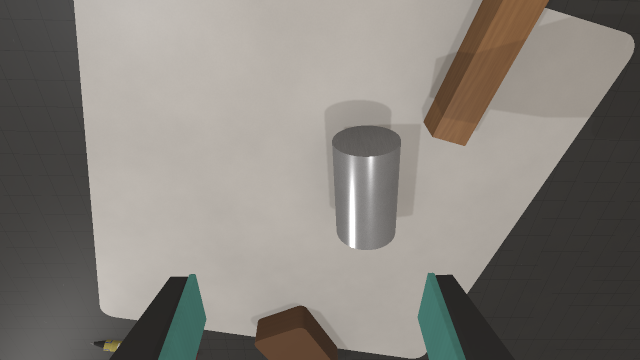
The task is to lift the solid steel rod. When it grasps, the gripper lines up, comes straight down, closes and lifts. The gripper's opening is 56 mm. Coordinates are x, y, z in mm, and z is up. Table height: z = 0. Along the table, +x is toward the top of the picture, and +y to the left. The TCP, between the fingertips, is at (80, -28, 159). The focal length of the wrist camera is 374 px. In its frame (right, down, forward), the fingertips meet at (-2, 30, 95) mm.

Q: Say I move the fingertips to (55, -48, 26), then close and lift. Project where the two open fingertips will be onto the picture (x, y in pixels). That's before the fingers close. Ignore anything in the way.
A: (299, 143) and (394, 143)

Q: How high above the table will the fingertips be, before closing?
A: 26 mm

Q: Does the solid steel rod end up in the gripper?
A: No

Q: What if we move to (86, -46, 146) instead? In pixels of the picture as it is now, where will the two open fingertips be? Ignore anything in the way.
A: (274, 242) and (478, 241)
